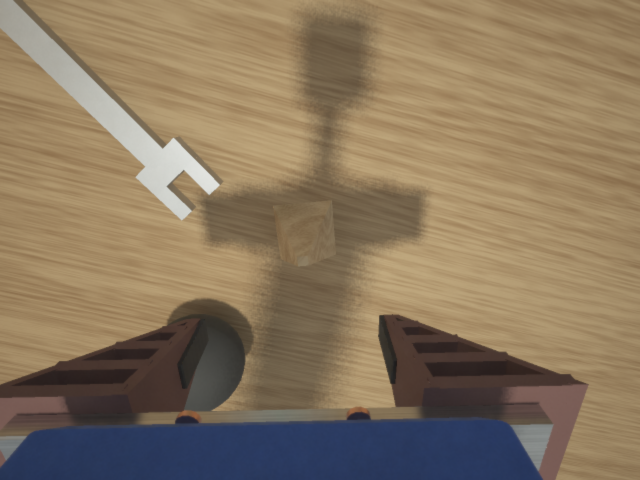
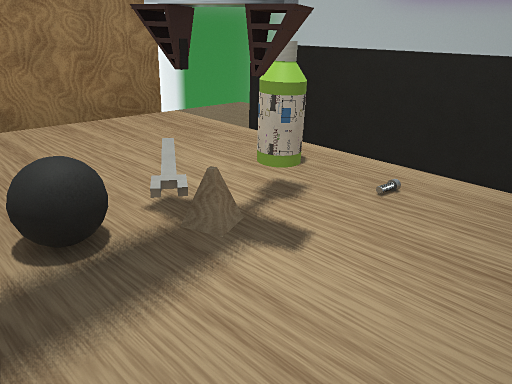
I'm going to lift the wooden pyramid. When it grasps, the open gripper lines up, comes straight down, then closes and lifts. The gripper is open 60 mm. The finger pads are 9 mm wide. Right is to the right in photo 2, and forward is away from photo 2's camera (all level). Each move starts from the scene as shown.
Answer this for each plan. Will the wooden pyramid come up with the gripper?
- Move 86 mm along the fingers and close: Yes.
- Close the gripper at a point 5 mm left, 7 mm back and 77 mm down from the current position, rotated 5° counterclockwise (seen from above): Yes.
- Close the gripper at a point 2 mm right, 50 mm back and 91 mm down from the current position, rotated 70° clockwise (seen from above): No.
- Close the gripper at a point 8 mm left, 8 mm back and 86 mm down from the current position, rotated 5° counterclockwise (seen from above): Yes.
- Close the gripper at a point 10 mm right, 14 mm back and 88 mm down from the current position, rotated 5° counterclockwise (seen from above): Yes.
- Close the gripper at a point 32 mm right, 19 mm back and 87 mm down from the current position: No.
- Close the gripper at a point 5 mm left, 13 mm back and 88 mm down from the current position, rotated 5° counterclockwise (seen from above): Yes.
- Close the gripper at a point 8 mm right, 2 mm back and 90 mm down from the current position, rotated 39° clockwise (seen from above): No.
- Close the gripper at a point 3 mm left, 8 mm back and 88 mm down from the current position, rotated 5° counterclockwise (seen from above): Yes.
